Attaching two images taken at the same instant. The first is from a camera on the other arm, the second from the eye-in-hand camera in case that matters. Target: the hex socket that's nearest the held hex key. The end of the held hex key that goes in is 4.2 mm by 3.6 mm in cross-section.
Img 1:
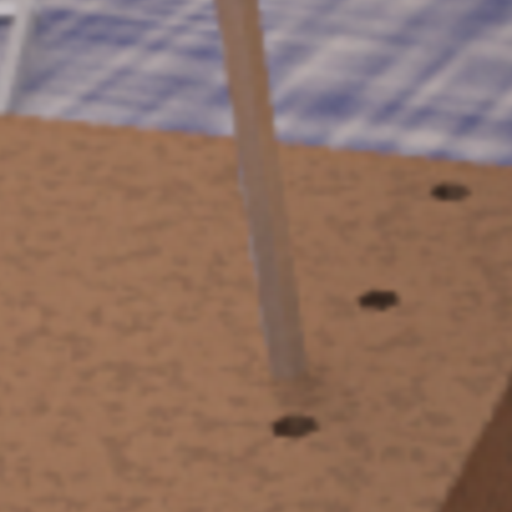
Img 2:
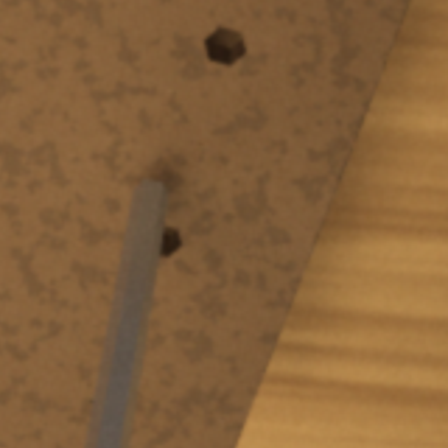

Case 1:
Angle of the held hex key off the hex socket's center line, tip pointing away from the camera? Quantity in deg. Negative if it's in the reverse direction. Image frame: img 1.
9.0
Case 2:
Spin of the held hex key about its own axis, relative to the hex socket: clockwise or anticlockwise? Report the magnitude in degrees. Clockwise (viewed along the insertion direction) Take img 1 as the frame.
anticlockwise, 3.3 deg
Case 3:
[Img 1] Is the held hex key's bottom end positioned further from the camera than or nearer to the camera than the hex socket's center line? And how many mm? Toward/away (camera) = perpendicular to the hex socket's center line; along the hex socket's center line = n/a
further, 8.2 mm
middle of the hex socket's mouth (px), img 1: [294, 426]
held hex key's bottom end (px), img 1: [287, 369]
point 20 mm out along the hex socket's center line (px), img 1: [283, 246]
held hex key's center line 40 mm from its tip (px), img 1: [240, 29]
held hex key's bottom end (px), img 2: [151, 191]
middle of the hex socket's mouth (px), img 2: [162, 240]
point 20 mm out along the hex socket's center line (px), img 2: [150, 343]
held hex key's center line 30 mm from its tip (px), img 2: [117, 388]
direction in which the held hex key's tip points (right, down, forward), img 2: [0.07, -0.60, 0.80]
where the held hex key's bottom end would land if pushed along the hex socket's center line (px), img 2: [152, 183]
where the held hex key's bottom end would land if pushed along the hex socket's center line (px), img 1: [288, 384]
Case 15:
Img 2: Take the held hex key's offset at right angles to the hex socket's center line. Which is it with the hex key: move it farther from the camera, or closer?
Move it farther from the camera, 8.0 mm.
